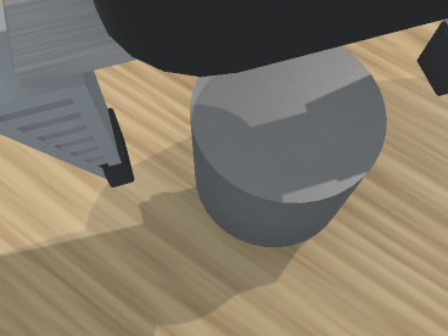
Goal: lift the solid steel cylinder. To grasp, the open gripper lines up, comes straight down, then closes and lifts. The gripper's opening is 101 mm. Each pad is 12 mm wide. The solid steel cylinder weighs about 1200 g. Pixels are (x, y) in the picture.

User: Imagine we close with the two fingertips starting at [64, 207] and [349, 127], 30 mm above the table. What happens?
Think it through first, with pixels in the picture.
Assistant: Way in: a finger hits the solid steel cylinder at [360, 74].
Answer: A finger hits the solid steel cylinder on the way in.
